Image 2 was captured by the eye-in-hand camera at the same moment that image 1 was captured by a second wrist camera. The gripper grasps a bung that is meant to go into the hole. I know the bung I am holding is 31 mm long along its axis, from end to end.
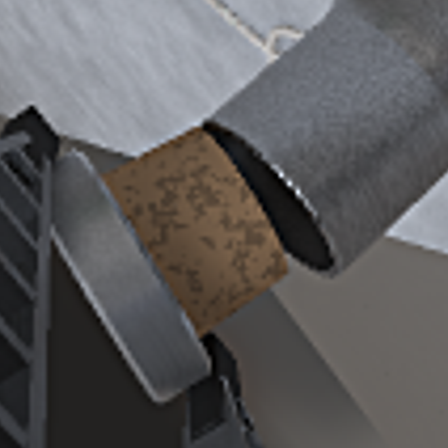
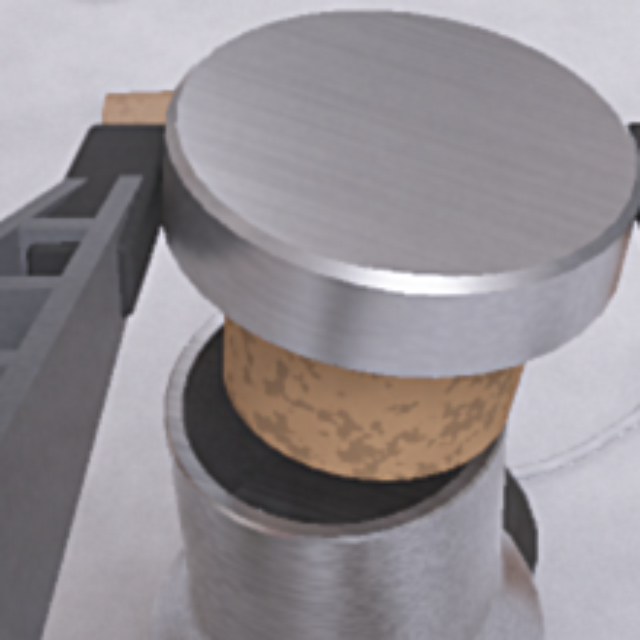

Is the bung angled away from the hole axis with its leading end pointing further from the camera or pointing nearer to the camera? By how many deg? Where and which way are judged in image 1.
4° nearer
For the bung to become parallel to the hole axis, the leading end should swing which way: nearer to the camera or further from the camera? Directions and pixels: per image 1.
Further
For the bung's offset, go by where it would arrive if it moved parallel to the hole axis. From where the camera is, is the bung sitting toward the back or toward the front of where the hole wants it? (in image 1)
front
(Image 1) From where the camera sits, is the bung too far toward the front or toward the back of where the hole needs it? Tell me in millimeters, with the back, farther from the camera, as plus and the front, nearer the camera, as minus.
-1.3 mm
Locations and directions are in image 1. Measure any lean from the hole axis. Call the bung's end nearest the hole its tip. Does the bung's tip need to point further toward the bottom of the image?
No
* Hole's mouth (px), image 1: (267, 202)
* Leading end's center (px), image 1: (240, 201)
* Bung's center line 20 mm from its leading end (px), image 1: (144, 260)
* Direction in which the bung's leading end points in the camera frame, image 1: [0.85, -0.51, 0.12]
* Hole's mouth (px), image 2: (336, 395)
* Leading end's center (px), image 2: (369, 371)
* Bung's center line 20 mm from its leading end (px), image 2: (393, 223)
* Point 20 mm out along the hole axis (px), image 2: (331, 267)
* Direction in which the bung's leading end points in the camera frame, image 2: [-0.14, 0.81, 0.57]
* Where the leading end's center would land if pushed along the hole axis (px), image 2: (370, 395)
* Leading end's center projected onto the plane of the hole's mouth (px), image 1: (256, 187)
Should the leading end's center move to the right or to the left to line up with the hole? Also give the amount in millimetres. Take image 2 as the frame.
3.6 mm left
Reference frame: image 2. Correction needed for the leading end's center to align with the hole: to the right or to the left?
Left
